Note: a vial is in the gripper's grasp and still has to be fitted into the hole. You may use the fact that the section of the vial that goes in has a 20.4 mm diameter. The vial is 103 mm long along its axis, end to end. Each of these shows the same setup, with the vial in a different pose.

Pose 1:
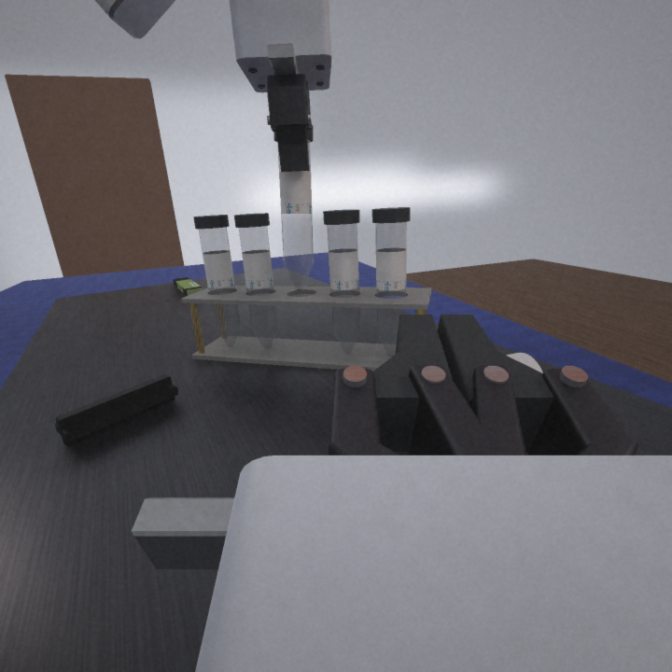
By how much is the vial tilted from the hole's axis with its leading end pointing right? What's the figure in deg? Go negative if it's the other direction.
-3
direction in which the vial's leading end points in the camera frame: [0.01, 0.95, 0.30]

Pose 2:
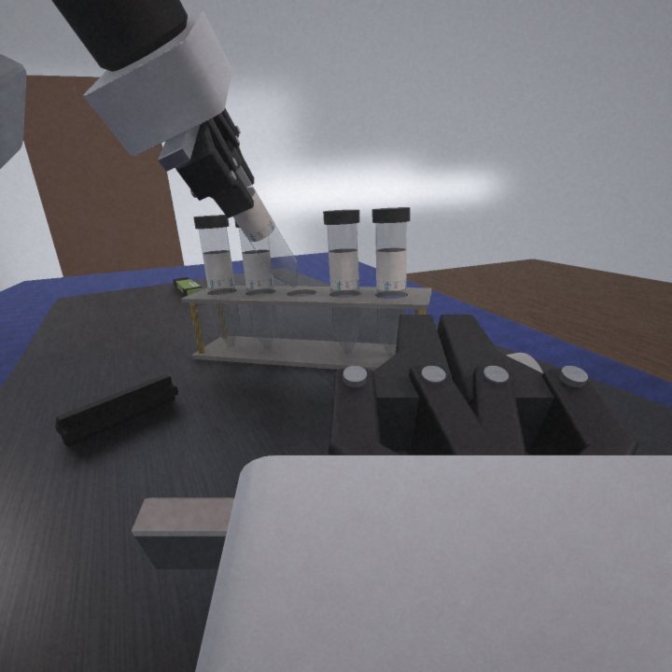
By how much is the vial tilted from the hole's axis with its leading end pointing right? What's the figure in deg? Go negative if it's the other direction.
22
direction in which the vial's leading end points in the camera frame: [0.35, 0.60, 0.72]

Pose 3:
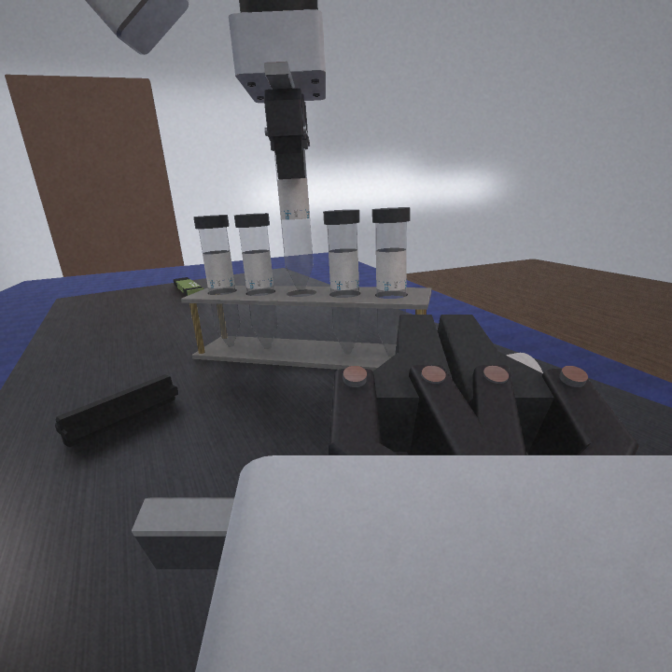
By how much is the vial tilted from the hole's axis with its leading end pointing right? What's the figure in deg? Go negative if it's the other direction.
0
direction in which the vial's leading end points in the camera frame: [0.05, 0.94, 0.34]

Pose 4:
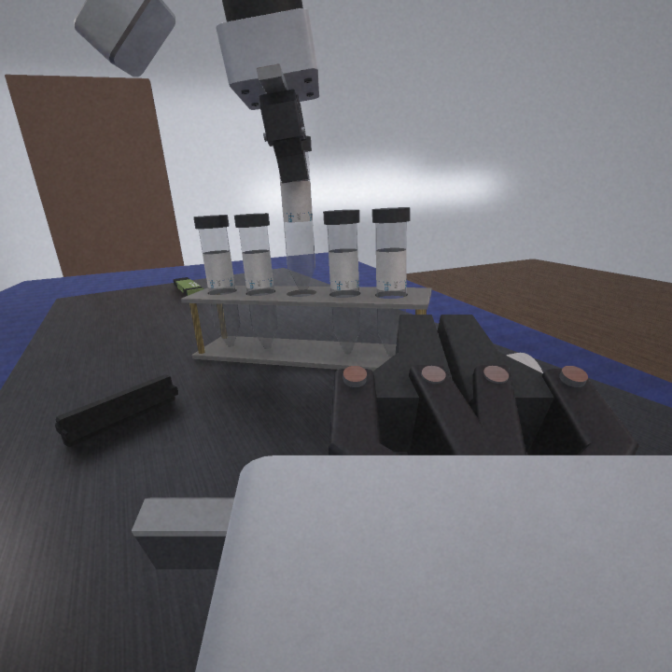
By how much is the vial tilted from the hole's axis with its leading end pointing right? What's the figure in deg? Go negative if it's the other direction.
0
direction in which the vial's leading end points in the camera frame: [0.04, 0.93, 0.37]

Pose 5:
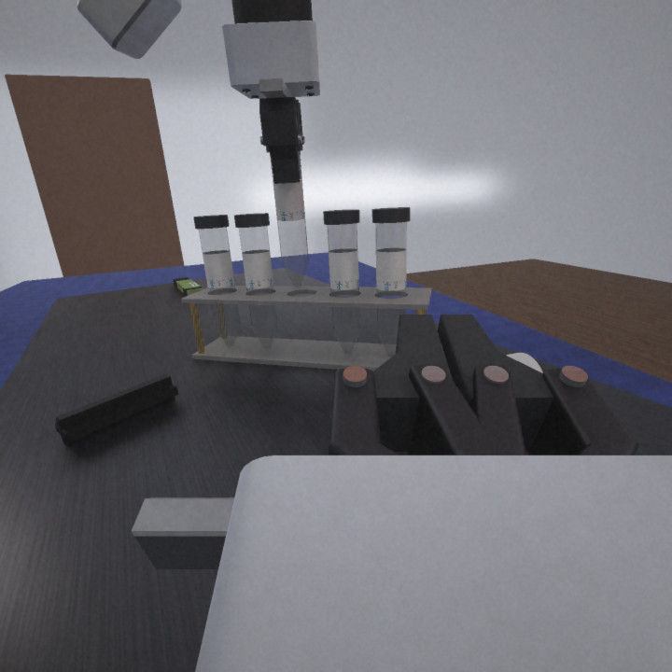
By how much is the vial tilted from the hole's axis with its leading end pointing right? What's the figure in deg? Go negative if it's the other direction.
0
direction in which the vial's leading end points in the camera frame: [0.04, 0.90, 0.44]

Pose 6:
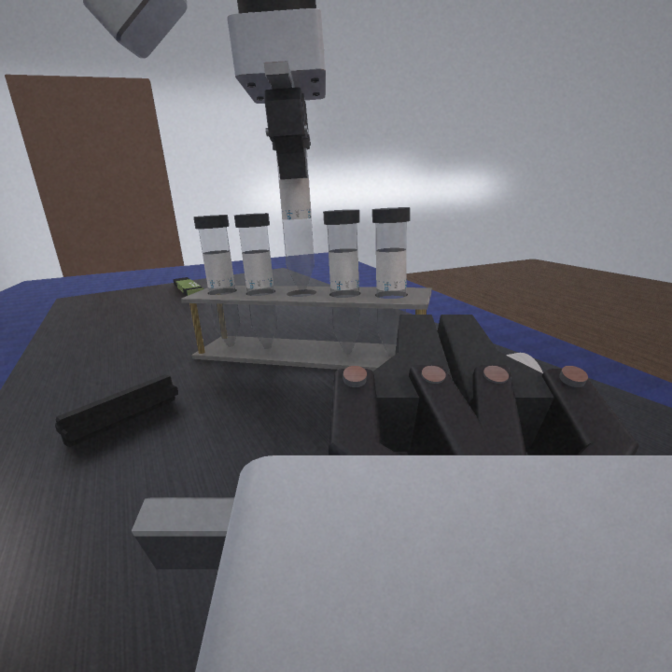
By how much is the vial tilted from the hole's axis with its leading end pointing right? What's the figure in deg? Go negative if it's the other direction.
0
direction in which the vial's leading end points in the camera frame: [0.04, 0.94, 0.34]

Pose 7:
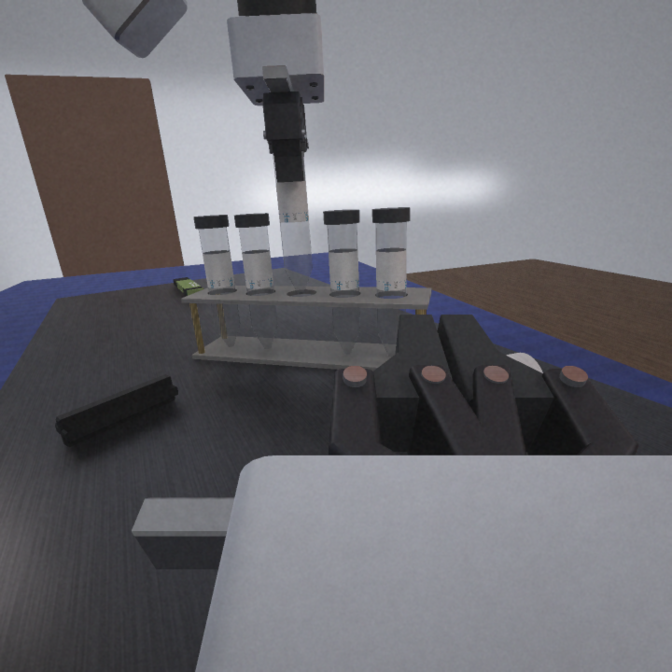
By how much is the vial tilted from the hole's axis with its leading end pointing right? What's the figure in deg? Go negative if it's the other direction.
0
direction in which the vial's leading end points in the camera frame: [0.05, 0.94, 0.34]

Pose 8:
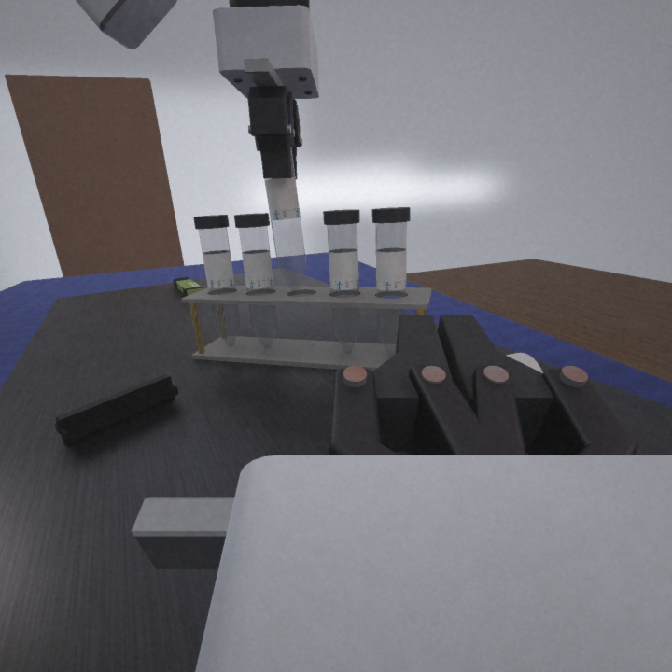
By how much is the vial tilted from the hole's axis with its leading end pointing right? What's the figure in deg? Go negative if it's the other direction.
3
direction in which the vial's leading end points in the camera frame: [0.10, 0.94, 0.33]
